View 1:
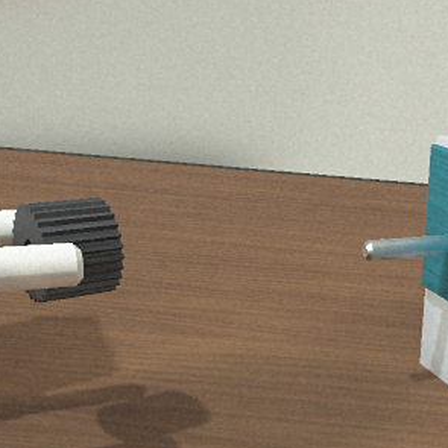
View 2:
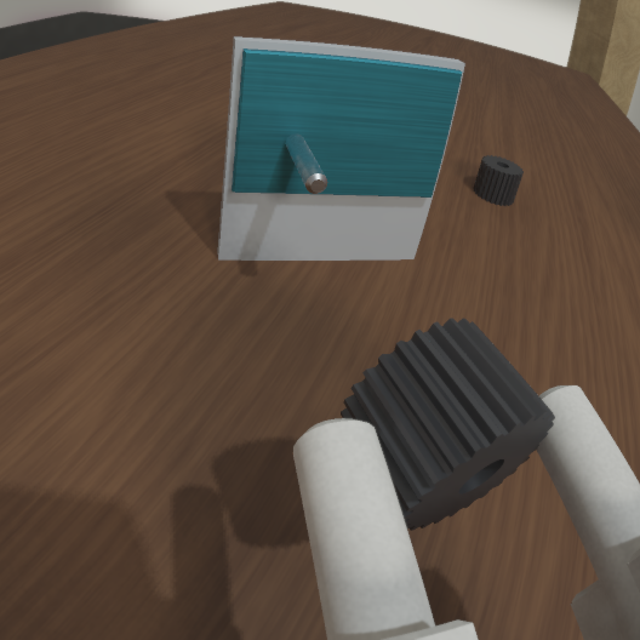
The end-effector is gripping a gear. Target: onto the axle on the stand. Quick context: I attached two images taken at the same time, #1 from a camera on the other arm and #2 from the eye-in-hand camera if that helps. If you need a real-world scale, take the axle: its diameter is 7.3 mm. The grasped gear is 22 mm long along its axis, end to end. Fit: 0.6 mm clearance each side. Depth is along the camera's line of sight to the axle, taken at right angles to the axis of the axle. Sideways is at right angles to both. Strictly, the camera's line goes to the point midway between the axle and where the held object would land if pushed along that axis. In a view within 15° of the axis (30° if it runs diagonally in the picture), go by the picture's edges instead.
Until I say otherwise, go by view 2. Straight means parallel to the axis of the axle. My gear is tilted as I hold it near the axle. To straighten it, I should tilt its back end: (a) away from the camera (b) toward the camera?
b
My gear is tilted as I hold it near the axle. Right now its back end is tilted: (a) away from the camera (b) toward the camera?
a
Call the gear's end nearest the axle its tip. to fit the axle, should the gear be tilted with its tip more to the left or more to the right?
right
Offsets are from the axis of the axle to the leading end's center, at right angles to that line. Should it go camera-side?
No.
